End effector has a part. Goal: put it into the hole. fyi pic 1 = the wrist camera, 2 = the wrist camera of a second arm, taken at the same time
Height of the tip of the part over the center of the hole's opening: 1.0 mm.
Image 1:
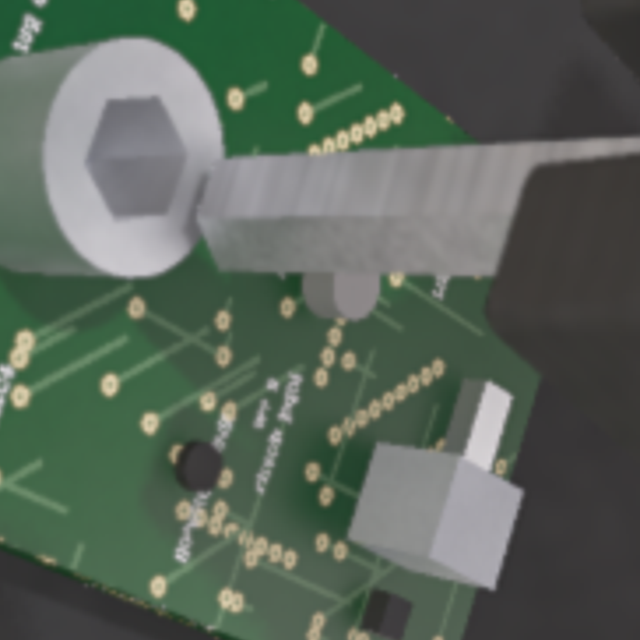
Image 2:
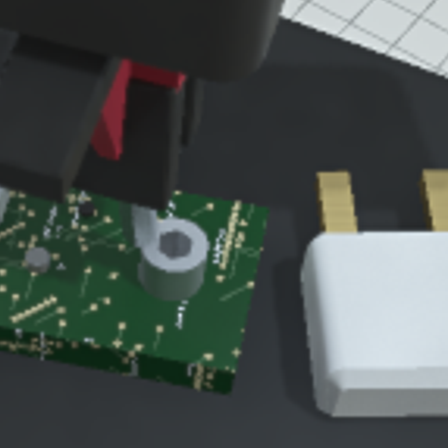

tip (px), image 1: [230, 213]
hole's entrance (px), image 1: [137, 158]
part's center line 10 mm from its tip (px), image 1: [388, 210]
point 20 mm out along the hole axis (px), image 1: [444, 140]
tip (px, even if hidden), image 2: [141, 234]
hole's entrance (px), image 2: [174, 244]
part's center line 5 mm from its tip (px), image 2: [138, 217]
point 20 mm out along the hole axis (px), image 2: [182, 172]
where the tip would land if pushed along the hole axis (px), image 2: [140, 237]
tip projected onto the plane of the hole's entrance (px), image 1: [218, 213]
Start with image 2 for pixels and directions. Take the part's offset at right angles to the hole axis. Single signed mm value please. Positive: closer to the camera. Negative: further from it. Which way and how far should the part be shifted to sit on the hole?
1
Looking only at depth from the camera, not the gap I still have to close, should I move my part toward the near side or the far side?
Toward the near side.
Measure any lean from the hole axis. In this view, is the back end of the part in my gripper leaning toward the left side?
Yes
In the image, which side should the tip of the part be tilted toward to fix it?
Left
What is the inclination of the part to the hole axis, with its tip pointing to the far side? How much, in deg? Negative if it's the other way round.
3
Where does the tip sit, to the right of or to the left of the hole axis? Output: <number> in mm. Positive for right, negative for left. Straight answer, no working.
-7
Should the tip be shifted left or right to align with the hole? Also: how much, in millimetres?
7 mm right
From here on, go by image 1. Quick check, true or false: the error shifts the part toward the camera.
False
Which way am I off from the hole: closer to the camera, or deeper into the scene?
Deeper into the scene.
